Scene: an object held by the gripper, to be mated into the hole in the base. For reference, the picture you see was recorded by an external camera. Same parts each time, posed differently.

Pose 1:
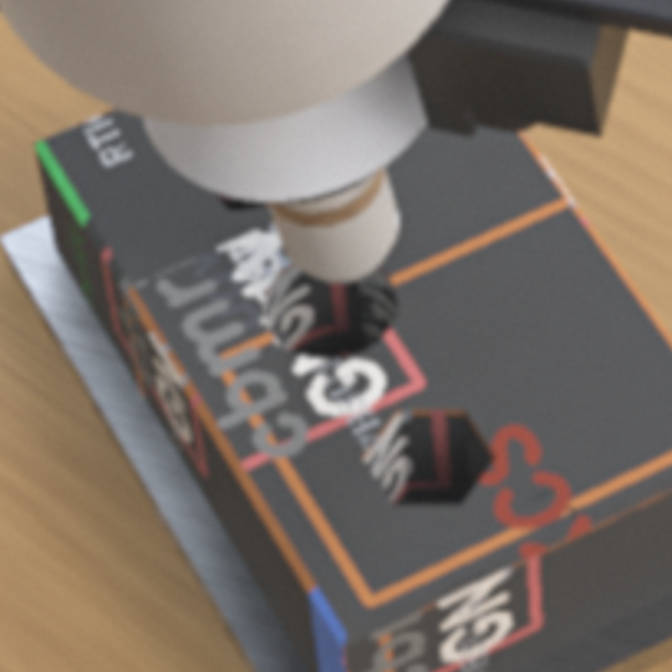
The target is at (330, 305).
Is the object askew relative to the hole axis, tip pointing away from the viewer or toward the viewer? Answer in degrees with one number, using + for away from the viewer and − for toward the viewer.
+1
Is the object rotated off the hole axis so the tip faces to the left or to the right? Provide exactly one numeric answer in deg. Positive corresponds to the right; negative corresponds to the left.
+6
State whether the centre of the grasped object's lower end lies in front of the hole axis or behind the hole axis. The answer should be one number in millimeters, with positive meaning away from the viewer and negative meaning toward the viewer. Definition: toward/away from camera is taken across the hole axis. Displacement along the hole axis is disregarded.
+3.5
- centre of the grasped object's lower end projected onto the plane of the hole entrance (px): (348, 283)
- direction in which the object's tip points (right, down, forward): [0.16, 0.62, 0.77]

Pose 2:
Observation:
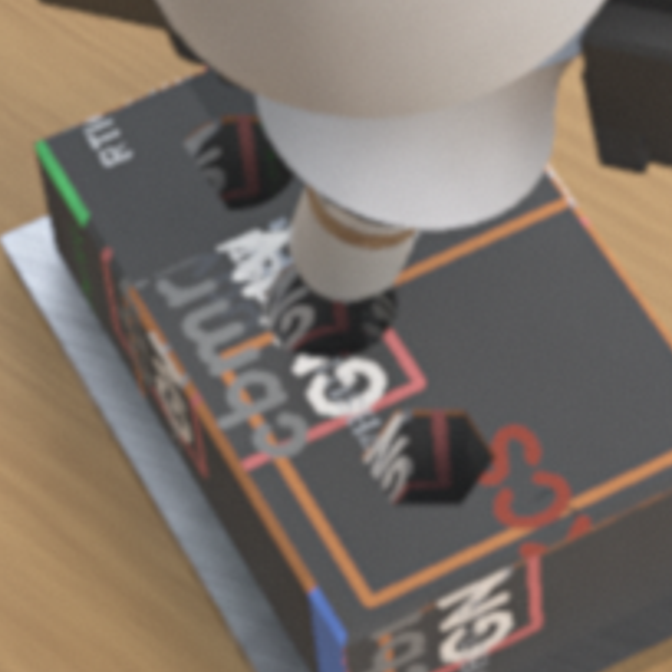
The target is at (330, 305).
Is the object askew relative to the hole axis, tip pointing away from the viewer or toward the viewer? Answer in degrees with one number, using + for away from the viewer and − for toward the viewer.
+4
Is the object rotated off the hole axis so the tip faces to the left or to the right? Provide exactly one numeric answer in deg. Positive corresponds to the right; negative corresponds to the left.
-17
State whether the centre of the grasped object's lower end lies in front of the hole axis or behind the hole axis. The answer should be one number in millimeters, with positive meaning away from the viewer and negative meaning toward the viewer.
+4.1
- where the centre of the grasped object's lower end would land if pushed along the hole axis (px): (341, 280)
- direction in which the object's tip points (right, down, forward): [-0.24, 0.60, 0.76]

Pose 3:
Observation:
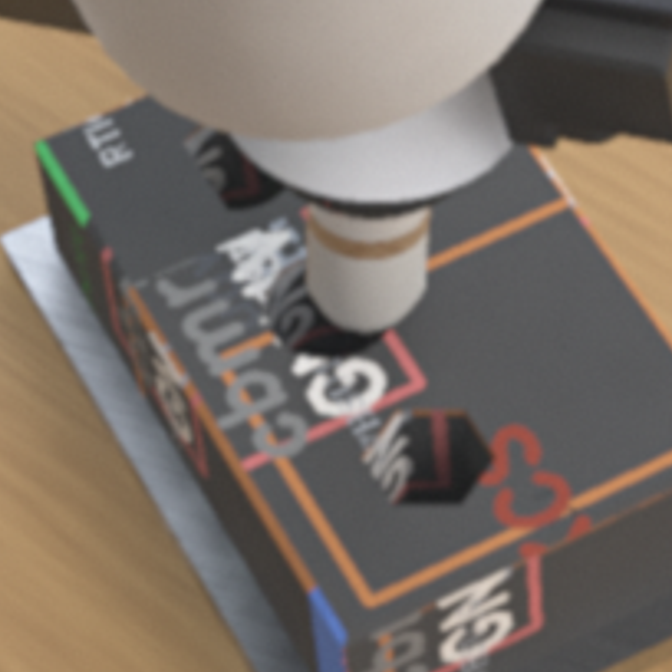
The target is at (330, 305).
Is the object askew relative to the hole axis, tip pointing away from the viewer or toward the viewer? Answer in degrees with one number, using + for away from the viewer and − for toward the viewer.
-7
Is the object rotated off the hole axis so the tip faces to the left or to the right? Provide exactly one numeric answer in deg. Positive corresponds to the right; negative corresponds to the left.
-6
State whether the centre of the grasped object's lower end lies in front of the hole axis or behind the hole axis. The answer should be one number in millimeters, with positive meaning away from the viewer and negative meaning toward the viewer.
-1.5
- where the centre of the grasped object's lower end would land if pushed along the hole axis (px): (365, 309)
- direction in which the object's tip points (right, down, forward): [-0.04, 0.75, 0.66]

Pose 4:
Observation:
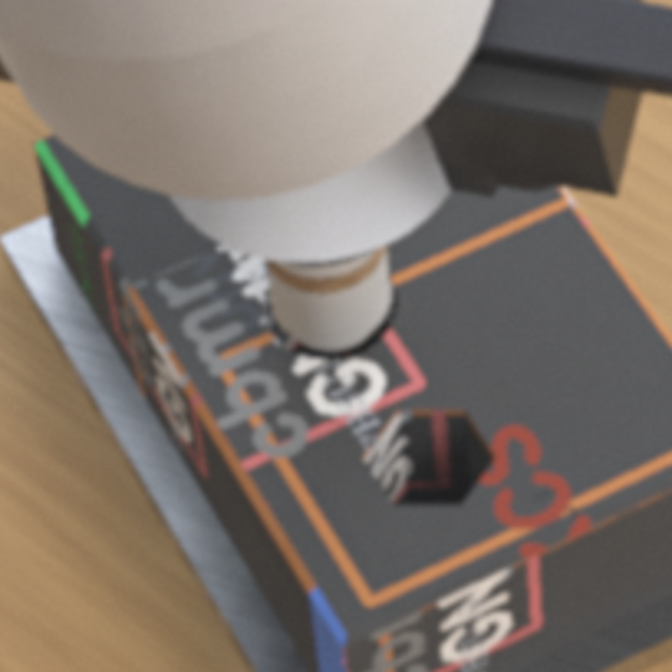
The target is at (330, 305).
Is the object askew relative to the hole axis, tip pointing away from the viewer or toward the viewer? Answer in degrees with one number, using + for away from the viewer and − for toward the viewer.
0
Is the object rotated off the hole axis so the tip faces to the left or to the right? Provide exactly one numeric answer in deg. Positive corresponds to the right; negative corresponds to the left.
0
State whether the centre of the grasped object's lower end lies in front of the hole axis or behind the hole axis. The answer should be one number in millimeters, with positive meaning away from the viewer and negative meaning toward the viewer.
-3.4
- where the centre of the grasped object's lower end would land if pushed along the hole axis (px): (334, 324)
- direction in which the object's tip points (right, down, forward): [0.05, 0.65, 0.76]

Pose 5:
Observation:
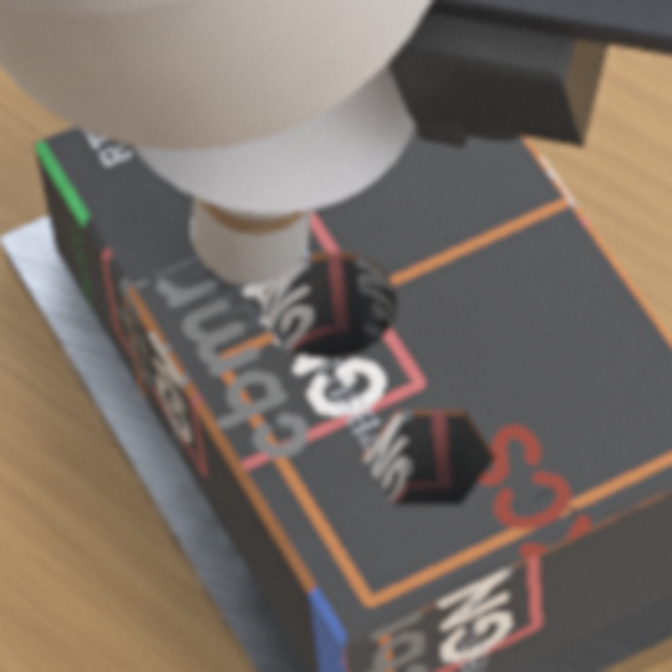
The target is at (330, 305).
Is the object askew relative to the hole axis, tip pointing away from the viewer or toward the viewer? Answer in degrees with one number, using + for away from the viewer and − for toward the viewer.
+4
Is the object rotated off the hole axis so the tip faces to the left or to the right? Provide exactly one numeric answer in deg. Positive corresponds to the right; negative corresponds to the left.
-8
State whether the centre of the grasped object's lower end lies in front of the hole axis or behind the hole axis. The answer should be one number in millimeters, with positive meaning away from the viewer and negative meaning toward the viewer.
+10.9
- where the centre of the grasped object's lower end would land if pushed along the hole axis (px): (248, 254)
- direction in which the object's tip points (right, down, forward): [-0.10, 0.61, 0.79]

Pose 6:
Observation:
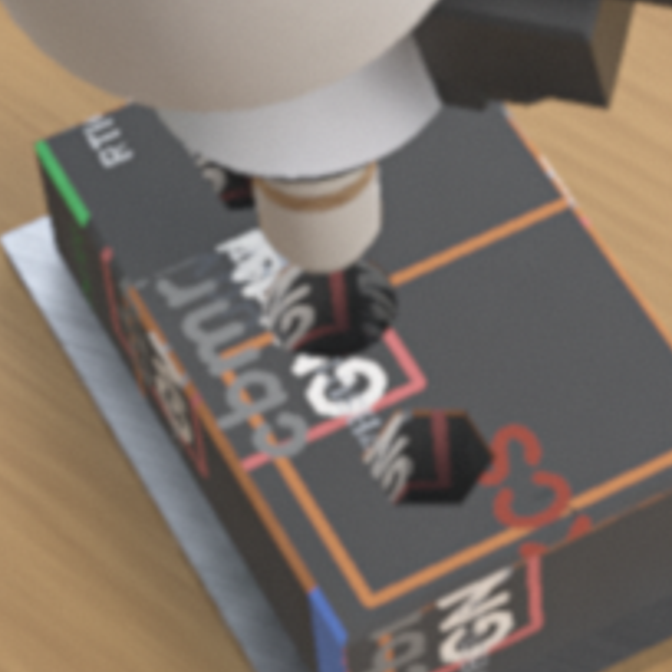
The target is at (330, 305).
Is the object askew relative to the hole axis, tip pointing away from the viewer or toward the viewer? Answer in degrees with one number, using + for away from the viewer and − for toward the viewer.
0
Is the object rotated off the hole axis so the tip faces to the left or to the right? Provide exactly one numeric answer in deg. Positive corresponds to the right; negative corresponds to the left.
0
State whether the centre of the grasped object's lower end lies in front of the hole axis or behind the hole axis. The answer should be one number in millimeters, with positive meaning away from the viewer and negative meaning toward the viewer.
0.0
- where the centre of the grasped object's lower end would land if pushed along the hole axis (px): (330, 305)
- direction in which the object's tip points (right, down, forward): [0.05, 0.65, 0.76]

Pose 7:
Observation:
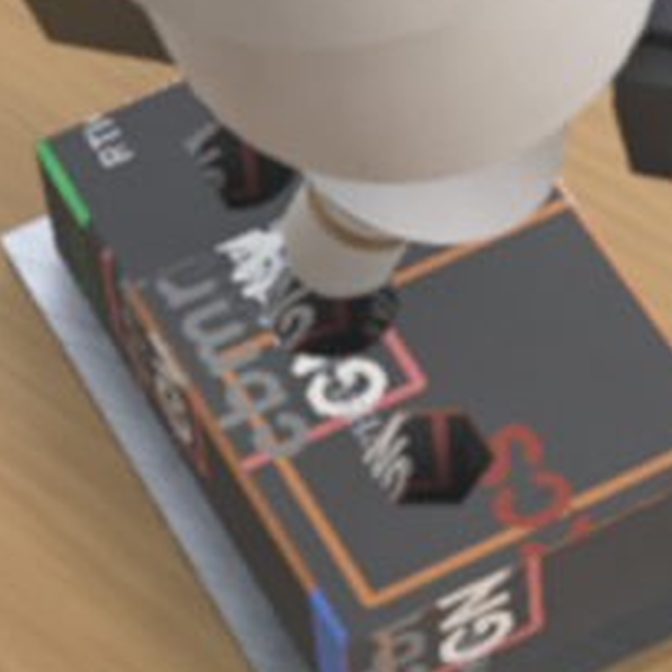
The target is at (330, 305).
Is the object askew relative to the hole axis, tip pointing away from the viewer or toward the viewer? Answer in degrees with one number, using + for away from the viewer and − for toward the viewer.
+8
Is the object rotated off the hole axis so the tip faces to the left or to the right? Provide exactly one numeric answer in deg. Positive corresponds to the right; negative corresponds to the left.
-21
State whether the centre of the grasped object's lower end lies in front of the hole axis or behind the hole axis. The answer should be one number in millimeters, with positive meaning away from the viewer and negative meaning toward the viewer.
+2.4
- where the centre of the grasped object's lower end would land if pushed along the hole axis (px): (333, 291)
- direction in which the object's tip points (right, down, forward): [-0.32, 0.55, 0.77]

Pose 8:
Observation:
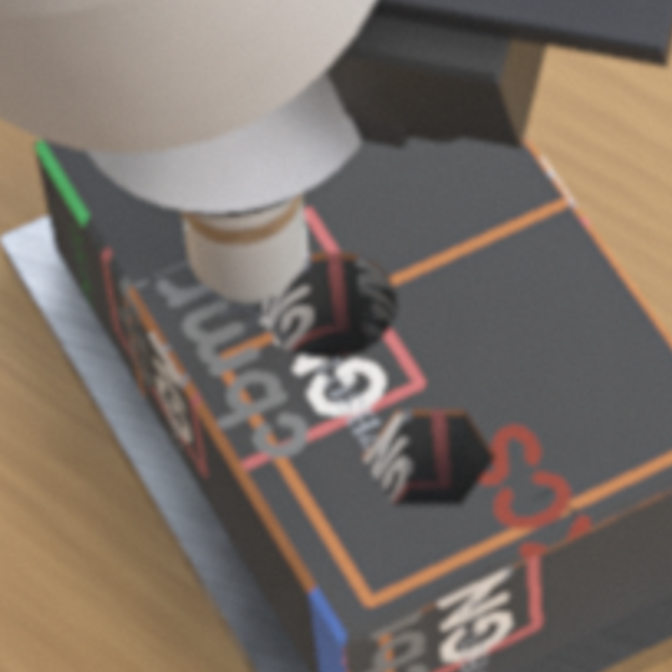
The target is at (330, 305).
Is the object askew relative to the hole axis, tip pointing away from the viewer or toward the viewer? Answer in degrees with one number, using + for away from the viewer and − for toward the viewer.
0
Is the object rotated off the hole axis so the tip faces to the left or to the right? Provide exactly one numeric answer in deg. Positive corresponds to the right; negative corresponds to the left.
0
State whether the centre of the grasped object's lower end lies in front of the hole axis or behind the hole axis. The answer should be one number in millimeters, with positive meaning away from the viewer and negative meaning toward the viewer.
+6.6
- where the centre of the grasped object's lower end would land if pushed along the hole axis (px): (252, 278)
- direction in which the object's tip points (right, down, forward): [0.05, 0.65, 0.76]
